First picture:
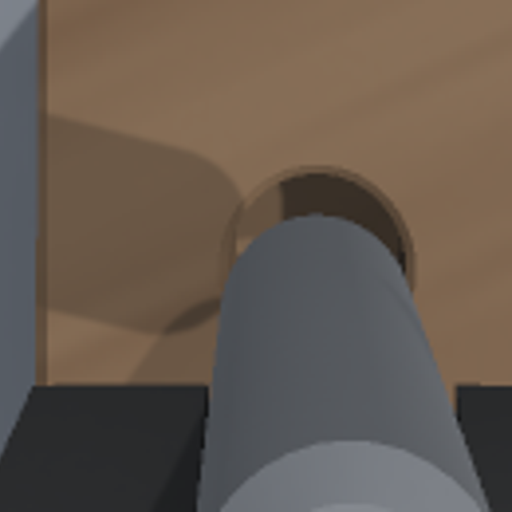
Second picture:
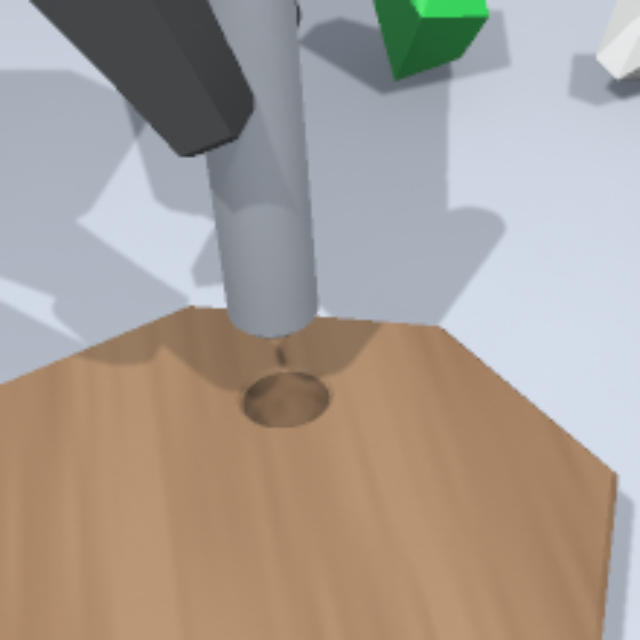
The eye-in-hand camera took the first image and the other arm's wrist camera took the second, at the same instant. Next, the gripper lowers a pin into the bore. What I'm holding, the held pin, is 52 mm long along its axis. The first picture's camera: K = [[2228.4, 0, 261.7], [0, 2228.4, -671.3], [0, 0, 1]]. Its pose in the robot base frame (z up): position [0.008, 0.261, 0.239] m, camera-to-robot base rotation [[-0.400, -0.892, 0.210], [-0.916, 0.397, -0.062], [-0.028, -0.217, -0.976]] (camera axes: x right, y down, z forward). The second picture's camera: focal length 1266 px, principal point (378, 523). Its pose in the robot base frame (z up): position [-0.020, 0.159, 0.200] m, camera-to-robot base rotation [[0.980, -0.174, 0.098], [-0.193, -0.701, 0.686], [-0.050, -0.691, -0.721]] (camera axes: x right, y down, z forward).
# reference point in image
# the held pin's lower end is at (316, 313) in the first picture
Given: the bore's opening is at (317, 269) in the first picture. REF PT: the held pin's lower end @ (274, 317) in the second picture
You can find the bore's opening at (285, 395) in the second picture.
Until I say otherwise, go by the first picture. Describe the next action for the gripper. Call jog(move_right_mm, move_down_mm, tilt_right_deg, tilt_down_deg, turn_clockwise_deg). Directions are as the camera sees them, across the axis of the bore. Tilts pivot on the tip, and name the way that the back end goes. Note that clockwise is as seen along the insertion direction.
jog(0.0, -0.1, -1, 2, 0)
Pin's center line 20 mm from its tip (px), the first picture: (325, 398)
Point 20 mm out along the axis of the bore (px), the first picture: (315, 351)
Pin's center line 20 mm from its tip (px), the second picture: (256, 153)
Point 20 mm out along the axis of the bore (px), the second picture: (265, 247)
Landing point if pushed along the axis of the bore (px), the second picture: (284, 395)
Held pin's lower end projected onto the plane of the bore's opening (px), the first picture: (317, 271)
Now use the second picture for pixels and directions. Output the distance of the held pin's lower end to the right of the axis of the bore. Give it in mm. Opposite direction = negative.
-0.1
